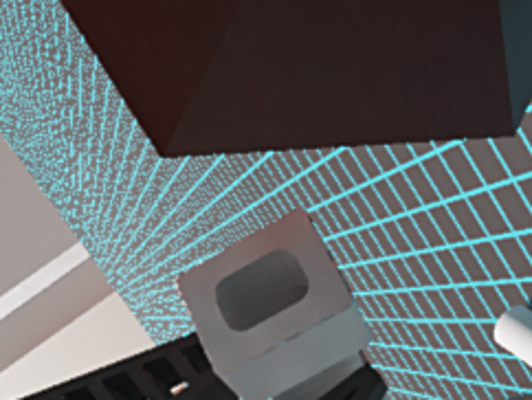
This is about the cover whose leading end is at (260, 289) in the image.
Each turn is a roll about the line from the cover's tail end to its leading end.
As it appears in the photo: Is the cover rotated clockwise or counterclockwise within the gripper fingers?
clockwise
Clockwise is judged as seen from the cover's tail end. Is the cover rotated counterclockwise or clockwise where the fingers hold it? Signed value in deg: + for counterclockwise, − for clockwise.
13
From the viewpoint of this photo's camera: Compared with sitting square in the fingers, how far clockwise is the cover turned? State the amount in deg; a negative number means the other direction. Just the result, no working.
13
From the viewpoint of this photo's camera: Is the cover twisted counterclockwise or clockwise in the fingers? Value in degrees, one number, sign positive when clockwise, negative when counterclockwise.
13
